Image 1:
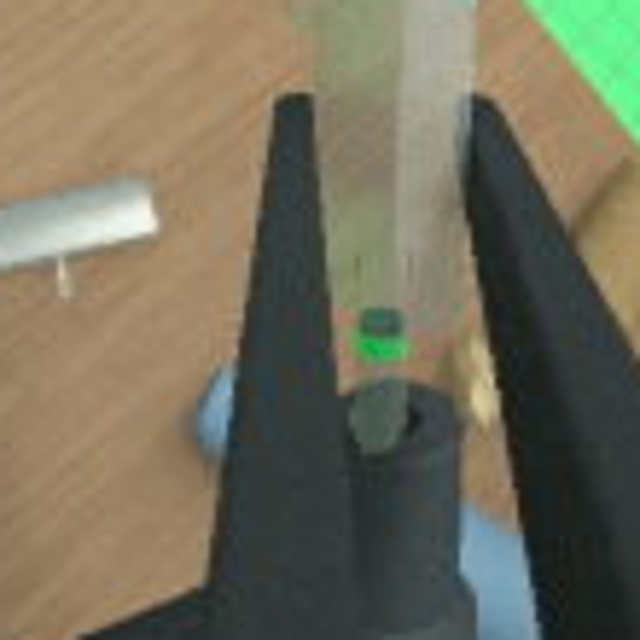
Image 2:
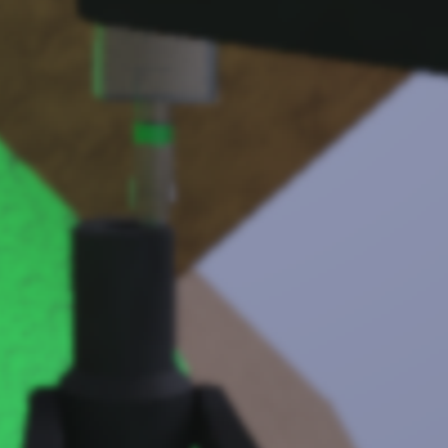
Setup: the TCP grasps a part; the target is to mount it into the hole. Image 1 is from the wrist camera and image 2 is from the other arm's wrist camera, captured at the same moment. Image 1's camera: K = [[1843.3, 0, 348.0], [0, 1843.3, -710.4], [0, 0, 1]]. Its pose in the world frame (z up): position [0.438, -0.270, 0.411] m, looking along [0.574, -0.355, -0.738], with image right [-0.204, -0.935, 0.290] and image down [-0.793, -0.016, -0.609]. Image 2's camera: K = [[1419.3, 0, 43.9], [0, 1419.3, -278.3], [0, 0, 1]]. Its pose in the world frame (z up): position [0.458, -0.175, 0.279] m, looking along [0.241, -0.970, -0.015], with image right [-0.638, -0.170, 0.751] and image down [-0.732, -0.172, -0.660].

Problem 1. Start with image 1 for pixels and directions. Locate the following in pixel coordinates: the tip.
[377, 445]
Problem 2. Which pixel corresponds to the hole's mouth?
[396, 417]
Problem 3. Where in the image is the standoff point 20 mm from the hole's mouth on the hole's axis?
[403, 170]
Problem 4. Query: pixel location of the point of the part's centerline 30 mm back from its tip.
[391, 71]
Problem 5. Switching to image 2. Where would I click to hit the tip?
[151, 224]
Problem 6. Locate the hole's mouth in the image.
[121, 224]
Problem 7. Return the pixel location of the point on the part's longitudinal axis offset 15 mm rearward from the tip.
[154, 72]
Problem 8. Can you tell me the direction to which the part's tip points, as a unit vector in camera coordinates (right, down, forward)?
[-0.03, 0.99, -0.16]
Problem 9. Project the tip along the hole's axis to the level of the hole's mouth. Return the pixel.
[151, 230]
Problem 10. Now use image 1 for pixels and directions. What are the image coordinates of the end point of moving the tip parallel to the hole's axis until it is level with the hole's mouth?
[376, 452]
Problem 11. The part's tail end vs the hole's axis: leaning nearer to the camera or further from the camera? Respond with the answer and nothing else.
Nearer
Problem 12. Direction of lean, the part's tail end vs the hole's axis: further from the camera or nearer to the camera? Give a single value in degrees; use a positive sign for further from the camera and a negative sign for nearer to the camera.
-2.6
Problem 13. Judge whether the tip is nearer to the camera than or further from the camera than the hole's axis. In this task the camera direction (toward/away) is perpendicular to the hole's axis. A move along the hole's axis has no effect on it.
Nearer
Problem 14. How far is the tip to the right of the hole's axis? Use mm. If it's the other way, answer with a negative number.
-1.5
